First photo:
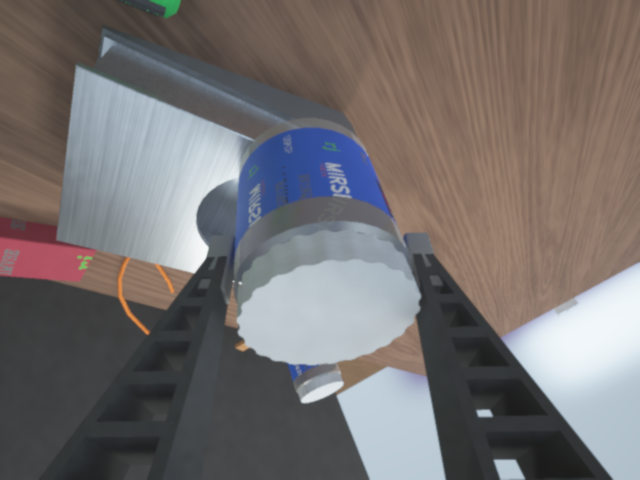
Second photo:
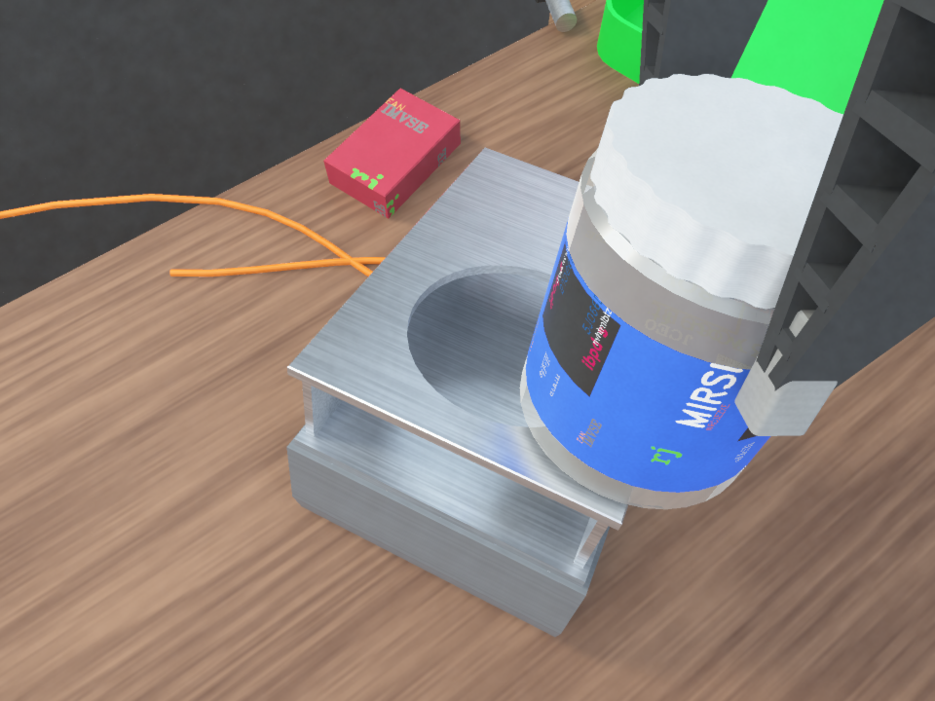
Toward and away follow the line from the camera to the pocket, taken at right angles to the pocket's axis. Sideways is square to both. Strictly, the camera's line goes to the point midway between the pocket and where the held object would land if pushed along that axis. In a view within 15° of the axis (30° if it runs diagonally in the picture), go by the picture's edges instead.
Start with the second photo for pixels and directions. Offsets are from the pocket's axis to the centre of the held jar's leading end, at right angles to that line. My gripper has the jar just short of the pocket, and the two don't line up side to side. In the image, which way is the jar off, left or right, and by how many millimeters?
Right, 38.3 mm
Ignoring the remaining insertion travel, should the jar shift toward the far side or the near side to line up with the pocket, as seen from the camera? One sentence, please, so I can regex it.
It should shift toward the far side.
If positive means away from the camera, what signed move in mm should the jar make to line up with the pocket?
+10.7 mm
